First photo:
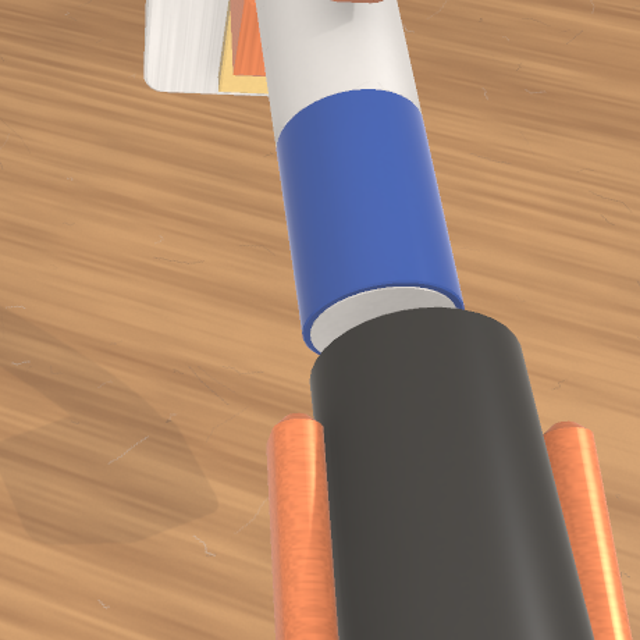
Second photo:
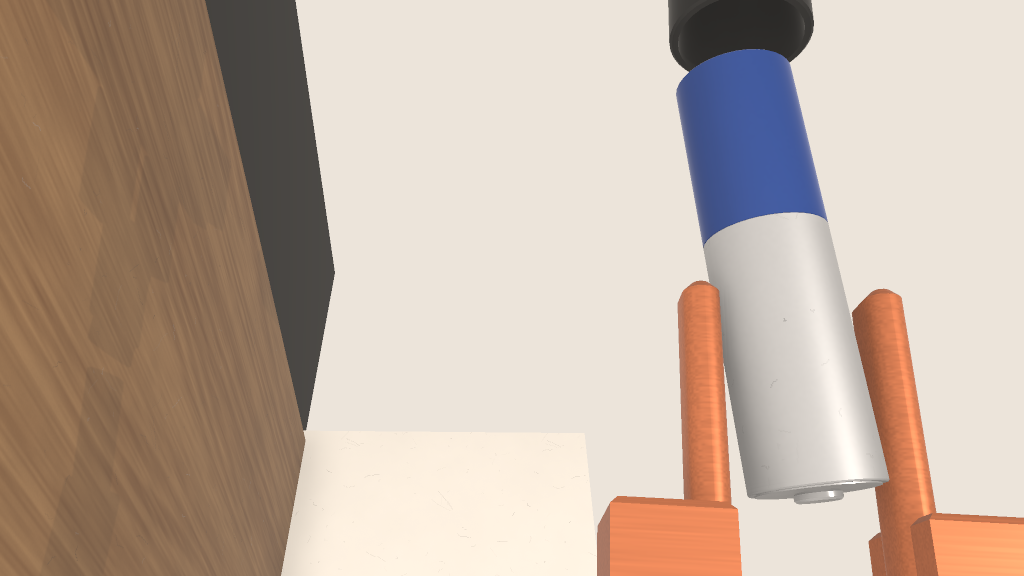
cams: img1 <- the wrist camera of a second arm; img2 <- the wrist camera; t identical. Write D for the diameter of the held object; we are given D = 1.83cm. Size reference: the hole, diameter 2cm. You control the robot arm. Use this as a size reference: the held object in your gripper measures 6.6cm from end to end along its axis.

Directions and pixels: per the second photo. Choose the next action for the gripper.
Tilt the held object's back end 7 deg left and 5 deg towards the camera, pivoting on its leading end. Shift the held object 2 mm right and 2 mm towards the camera. Then guide it straight in.
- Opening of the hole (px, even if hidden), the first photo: x=413, y=370
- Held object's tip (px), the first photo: x=382, y=327
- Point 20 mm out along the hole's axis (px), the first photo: x=390, y=238
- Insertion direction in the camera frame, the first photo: [-0.03, 0.82, -0.58]
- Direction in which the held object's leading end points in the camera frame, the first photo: [0.03, 0.89, -0.46]
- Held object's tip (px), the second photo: x=732, y=82
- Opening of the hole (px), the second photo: x=740, y=38
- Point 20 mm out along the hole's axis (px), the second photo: x=747, y=142
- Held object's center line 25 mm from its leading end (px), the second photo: x=761, y=222
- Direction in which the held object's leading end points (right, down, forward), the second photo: [-0.08, -0.93, 0.35]
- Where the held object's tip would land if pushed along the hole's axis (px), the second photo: x=730, y=48
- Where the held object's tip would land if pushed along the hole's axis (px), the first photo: x=390, y=376
